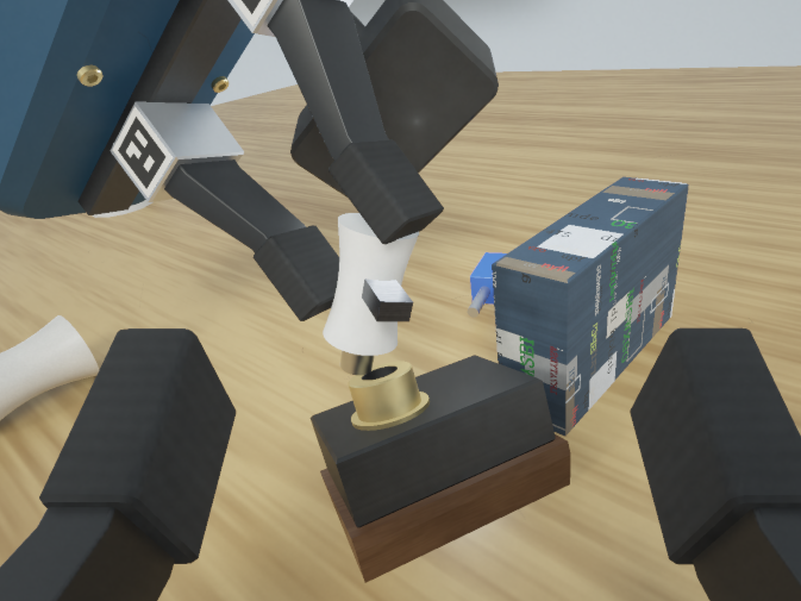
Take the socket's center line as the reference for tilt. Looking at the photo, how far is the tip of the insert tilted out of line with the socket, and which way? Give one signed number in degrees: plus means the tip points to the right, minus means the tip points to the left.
-23°
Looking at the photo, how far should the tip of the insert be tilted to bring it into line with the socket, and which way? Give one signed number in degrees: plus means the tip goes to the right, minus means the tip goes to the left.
23°
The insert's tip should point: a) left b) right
b
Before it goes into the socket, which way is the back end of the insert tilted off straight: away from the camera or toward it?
The back end is tilted 19° toward the camera.
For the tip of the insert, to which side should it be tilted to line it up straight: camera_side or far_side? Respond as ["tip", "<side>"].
["tip", "camera_side"]
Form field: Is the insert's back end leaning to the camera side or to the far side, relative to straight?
The back end leans 19° to the camera side.
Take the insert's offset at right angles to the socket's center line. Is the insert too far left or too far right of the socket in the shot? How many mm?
Left, 5.4 mm
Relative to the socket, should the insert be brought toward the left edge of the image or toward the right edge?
It should be brought toward the right edge.
